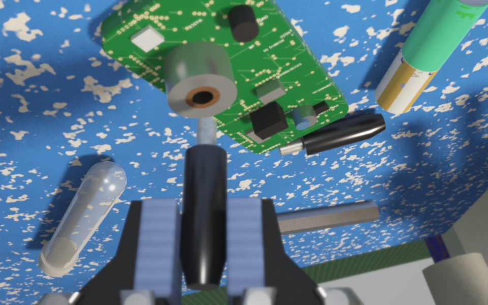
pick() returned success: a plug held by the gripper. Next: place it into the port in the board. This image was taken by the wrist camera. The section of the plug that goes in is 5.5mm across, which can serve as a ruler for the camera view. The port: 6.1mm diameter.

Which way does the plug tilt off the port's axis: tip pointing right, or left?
right
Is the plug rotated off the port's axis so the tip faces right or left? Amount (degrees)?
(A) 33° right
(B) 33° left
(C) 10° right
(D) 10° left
C
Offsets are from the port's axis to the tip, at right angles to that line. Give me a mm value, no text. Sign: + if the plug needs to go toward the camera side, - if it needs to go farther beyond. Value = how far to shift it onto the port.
1.5
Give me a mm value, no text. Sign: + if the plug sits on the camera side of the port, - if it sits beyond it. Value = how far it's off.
-1.5
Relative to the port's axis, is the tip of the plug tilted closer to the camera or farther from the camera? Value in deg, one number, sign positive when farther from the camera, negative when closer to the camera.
+1
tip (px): x=206, y=120
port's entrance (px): x=202, y=97
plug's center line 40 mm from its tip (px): x=203, y=264
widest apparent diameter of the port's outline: 22 px
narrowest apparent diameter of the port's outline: 13 px
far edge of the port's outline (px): x=204, y=104
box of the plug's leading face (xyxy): [199, 116, 213, 124]
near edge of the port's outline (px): x=201, y=91
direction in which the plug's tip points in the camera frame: [-0.02, -0.87, 0.50]
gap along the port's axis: 6.7 mm
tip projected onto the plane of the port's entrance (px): x=203, y=100
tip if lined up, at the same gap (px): x=206, y=117
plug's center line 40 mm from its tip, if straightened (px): x=234, y=261
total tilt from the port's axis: 10°
